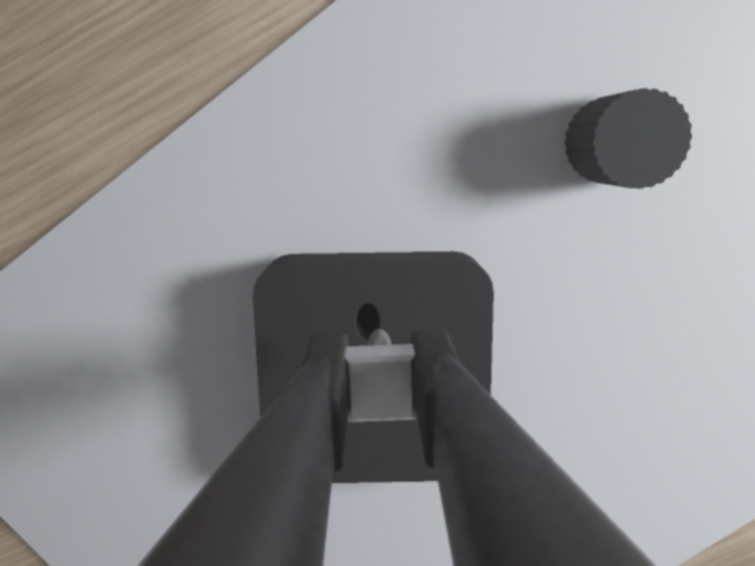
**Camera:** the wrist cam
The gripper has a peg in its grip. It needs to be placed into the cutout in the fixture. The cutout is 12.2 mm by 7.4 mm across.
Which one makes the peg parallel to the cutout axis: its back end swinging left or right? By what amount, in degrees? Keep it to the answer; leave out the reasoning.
0 degrees
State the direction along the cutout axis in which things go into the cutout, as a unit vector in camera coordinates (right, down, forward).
[-0.01, -0.22, 0.98]
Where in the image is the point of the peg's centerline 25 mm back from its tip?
x=380, y=382
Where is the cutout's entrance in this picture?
x=367, y=322
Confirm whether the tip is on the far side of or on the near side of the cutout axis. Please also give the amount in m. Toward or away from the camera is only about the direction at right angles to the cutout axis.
far side, 0.0017 m
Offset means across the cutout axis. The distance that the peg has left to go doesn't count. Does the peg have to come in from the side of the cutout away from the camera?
Yes
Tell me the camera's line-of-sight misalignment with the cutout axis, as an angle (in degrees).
16 degrees
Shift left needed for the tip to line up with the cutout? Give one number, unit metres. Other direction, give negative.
+0.0034
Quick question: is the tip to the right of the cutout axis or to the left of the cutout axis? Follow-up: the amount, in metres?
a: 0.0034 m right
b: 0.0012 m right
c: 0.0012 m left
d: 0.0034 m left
a
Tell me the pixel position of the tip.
x=379, y=348
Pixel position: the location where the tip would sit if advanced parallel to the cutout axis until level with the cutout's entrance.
x=378, y=327
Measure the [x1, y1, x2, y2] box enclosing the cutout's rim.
[356, 303, 379, 340]
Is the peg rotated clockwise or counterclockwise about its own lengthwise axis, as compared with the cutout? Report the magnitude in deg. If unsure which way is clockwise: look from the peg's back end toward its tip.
counterclockwise, 1 degree
